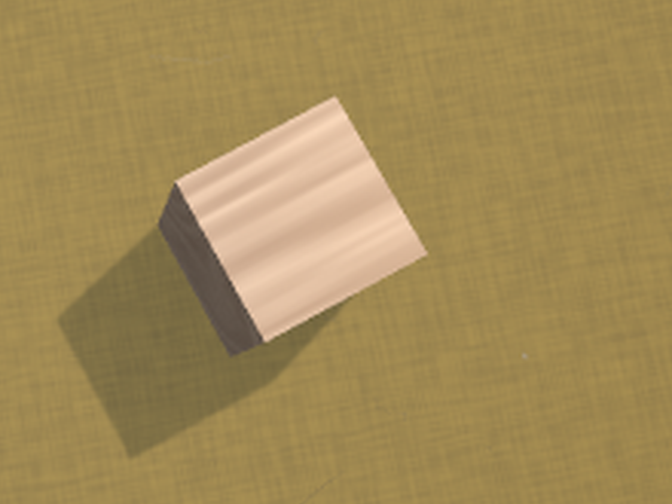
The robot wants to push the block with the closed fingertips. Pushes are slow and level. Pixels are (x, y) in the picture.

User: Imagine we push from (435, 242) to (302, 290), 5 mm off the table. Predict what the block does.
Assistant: It slides, and turns clockwise by about 35° (seen from above).
